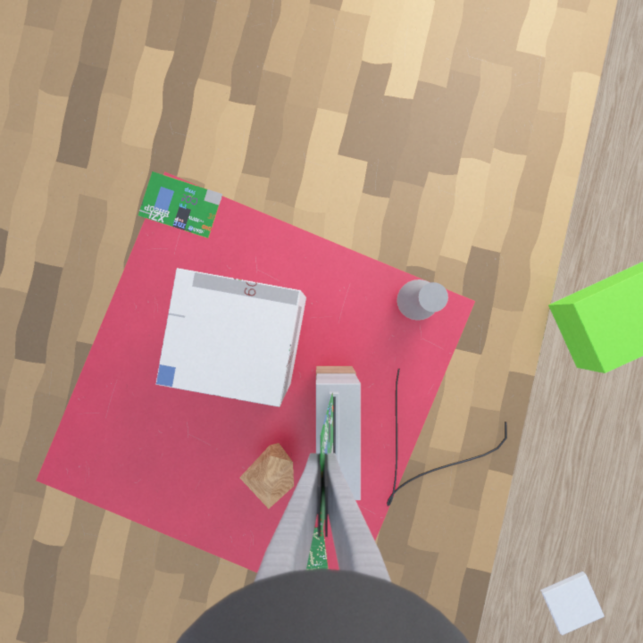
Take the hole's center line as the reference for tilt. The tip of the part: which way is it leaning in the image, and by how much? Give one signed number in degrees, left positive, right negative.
-6.0°
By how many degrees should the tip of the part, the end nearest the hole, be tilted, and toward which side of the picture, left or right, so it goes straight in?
6.0° to the left
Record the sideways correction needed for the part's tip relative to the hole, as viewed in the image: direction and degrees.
Left, 6.0°
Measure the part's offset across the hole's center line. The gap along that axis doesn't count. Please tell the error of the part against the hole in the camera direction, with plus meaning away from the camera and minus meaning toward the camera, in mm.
-5.1 mm
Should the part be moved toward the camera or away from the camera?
away from the camera
